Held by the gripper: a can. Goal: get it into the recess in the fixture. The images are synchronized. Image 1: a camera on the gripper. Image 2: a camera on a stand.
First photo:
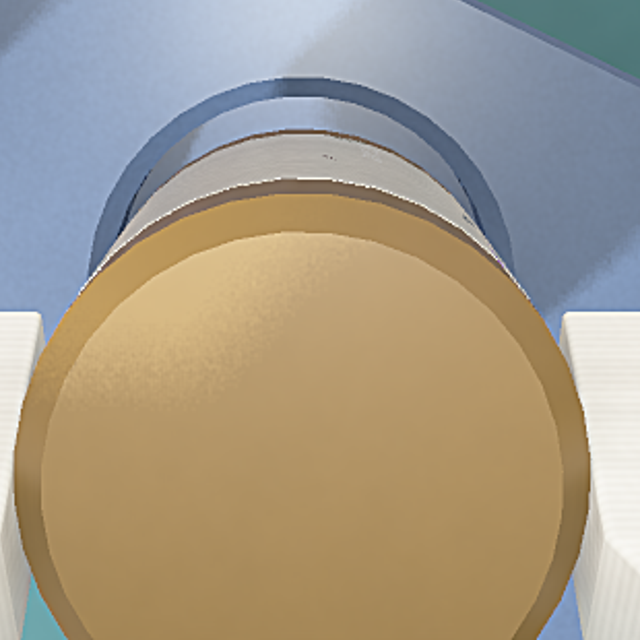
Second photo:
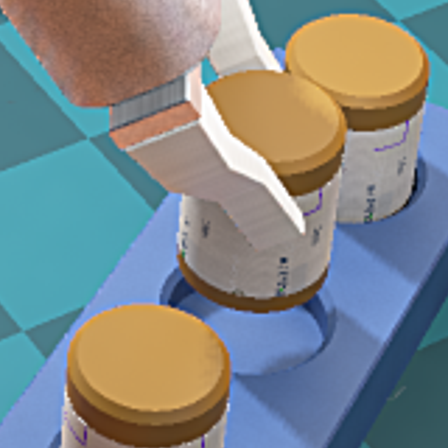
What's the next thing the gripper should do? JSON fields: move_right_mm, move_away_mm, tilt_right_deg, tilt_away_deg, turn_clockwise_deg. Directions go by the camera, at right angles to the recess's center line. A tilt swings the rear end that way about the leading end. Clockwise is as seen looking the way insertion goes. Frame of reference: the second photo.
{"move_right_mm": 0.3, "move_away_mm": 0.1, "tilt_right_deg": 0, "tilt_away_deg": 0, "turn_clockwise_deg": 0}
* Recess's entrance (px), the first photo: [301, 290]
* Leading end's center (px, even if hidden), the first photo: [302, 324]
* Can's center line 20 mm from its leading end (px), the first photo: [302, 381]
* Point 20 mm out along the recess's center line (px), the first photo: [301, 336]
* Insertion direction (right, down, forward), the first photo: [0.00, -0.09, 1.00]
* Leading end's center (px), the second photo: [251, 265]
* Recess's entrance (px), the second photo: [247, 308]
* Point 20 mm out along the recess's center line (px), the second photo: [255, 246]
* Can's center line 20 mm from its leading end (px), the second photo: [259, 200]
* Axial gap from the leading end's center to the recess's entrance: 14 mm
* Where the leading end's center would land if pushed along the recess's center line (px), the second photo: [246, 309]
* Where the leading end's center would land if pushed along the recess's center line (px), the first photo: [302, 293]
